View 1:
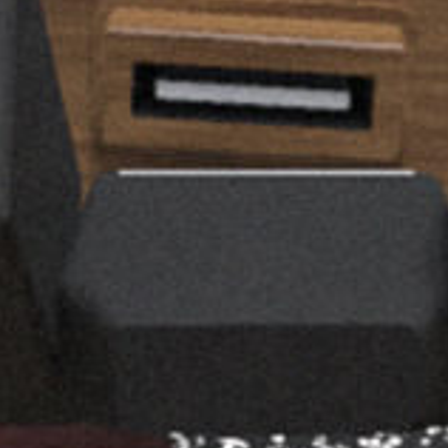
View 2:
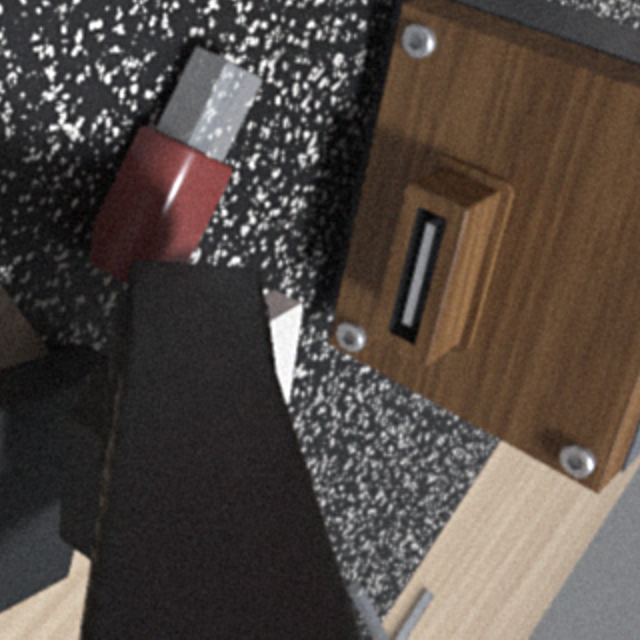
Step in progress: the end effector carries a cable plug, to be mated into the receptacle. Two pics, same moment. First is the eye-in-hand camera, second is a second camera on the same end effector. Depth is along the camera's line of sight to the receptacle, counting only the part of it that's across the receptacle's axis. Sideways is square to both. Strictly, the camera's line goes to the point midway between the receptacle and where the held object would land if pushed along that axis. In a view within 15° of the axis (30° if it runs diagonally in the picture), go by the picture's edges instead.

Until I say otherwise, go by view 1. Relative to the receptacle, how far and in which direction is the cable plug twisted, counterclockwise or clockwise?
It's twisted 3° counterclockwise.

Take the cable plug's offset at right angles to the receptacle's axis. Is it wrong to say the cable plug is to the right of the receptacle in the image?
No

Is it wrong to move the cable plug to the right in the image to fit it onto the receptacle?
Yes
